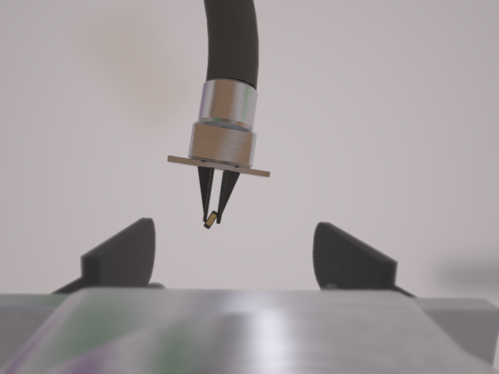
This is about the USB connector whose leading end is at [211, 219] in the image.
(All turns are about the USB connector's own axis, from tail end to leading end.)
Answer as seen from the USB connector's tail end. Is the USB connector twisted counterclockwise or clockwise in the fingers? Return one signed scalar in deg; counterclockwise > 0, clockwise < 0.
24
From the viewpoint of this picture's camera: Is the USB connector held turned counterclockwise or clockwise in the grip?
Clockwise
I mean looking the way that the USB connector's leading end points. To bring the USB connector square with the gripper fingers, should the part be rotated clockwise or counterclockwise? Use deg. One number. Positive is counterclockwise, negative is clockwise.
-24
